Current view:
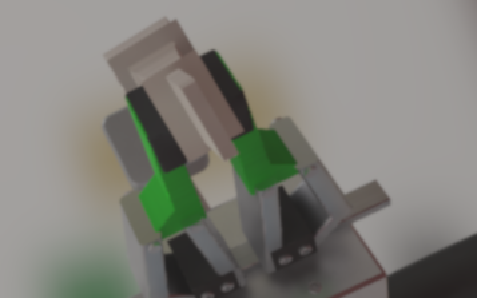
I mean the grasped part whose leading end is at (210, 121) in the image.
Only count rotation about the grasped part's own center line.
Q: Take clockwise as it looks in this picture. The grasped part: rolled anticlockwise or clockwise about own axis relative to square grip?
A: Anticlockwise
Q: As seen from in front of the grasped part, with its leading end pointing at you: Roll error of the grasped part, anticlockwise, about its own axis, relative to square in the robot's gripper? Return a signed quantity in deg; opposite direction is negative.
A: 4
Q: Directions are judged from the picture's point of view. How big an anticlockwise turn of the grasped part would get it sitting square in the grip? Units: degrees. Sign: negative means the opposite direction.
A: -4
